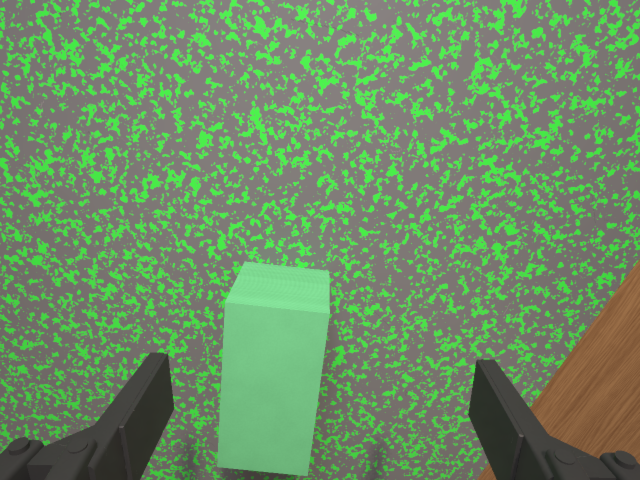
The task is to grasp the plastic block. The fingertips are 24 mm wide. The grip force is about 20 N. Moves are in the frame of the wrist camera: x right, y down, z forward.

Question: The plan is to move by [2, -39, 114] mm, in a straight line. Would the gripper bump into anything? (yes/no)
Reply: yes

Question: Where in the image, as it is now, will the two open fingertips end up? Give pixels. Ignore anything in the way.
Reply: [236, 259] and [410, 263]

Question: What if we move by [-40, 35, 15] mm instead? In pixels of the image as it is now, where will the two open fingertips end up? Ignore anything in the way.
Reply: [84, 455] and [357, 461]

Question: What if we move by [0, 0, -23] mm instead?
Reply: [146, 405] and [498, 412]

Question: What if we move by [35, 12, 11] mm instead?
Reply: [271, 402] and [552, 408]
